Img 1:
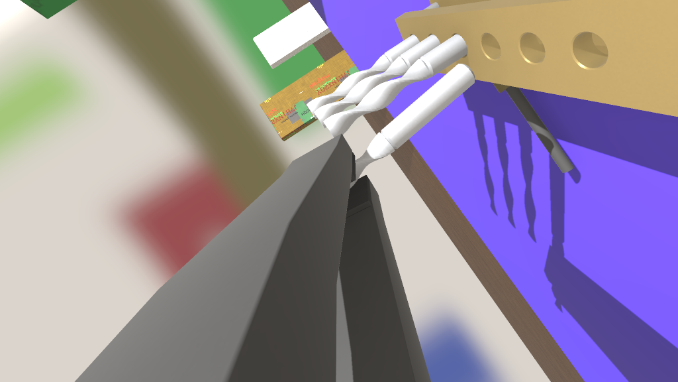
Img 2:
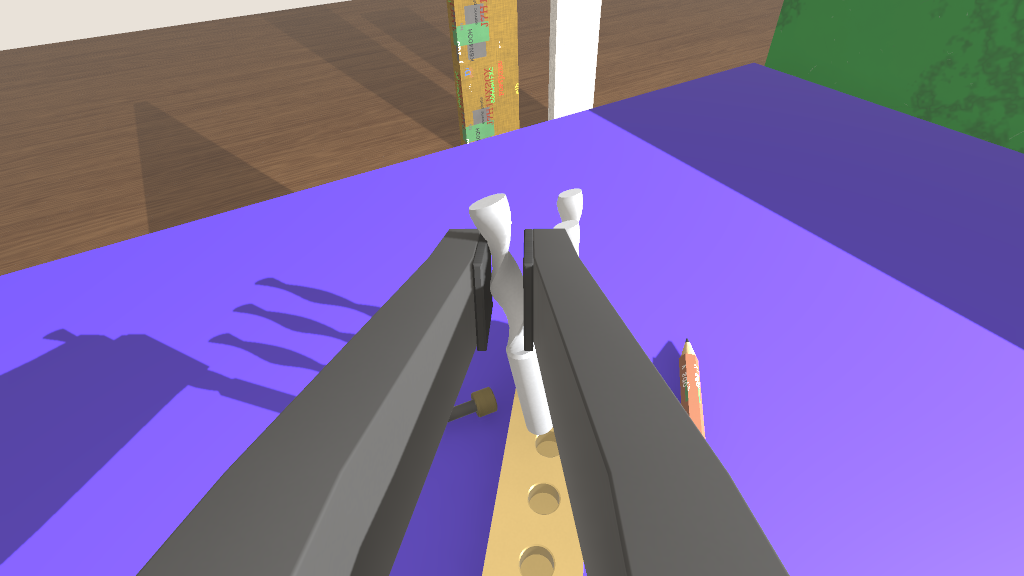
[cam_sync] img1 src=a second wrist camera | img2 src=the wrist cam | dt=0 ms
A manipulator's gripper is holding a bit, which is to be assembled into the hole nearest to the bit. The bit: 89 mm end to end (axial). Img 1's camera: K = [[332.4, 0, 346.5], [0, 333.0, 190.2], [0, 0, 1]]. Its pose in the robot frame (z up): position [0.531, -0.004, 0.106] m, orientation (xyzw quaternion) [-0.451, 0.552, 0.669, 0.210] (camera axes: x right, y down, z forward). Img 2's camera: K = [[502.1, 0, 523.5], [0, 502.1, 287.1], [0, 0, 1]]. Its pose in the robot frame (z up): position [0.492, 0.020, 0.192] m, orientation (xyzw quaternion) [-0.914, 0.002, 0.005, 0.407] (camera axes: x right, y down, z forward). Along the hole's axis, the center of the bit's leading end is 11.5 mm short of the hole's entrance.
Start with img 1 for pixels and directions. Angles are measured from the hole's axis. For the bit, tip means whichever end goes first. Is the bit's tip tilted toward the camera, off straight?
Yes.
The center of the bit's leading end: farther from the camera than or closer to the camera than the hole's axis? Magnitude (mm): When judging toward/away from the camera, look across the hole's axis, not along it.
1.3 mm farther
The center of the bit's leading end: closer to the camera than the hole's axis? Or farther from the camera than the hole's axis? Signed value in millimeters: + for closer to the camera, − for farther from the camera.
-1.3
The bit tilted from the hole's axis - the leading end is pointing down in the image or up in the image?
up
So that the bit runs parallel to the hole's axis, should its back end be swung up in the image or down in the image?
up
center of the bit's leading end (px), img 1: (467, 72)
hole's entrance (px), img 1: (490, 47)
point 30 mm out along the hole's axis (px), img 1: (423, 90)
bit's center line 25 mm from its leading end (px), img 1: (416, 115)
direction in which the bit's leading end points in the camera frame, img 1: [0.76, -0.65, -0.07]
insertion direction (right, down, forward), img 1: [0.84, -0.55, 0.02]
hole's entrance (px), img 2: (549, 443)
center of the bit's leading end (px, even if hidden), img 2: (540, 424)
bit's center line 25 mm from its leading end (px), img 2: (529, 377)
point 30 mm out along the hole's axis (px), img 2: (551, 392)
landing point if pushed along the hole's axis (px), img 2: (539, 442)
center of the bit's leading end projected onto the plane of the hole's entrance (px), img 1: (492, 55)
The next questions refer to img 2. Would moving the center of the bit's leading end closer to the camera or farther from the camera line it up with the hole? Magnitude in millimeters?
0.2 mm closer
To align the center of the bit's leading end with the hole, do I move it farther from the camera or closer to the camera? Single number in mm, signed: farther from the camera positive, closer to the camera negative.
-0.2
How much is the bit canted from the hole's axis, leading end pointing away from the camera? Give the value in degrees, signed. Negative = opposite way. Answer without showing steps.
-1
